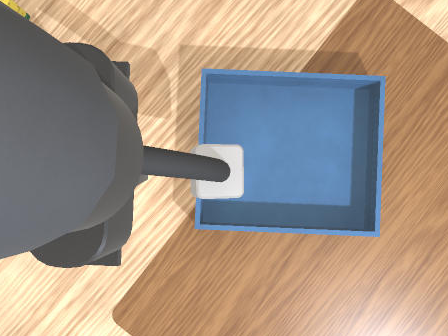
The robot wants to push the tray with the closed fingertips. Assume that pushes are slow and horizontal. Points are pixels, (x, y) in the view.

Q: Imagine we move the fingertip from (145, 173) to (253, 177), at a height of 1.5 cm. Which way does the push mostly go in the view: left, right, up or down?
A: right

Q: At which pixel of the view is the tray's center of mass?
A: (287, 155)

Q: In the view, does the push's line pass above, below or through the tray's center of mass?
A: Below it

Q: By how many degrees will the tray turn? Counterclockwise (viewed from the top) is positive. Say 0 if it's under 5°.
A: 7
